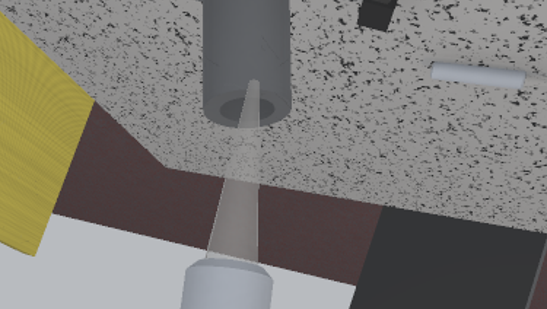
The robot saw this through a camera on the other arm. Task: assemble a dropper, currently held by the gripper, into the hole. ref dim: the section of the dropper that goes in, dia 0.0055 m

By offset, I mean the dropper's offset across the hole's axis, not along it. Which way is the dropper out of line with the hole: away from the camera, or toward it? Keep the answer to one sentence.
It is out of line toward the camera.
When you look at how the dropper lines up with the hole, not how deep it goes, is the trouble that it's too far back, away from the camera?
No
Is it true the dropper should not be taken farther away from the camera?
No
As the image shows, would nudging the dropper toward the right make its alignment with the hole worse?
Yes
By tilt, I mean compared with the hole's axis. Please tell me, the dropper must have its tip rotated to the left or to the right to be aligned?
To the left.
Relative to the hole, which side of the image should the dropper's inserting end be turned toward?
Left
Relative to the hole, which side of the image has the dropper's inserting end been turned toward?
Right
